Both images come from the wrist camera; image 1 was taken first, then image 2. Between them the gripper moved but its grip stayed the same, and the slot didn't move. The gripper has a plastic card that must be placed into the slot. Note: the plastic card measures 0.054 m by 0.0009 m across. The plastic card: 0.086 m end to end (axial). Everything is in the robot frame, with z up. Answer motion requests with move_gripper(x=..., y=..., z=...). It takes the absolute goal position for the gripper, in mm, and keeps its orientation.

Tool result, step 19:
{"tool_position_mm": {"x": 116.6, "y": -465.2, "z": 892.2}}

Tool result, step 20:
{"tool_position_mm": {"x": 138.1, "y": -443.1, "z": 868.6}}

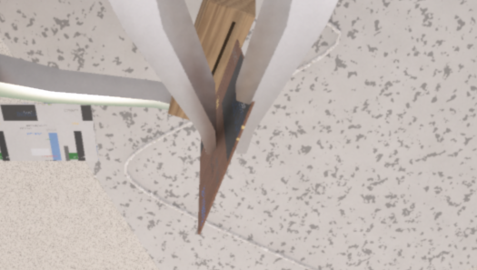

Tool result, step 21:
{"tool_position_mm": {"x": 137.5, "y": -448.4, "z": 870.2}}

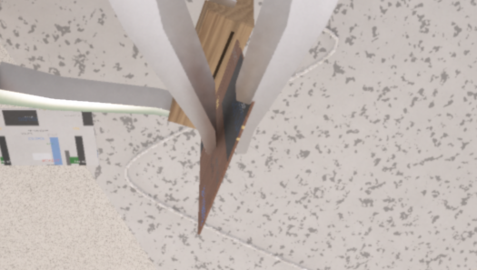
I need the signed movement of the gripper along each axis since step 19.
{"x": 20.9, "y": 16.8, "z": -22.0}
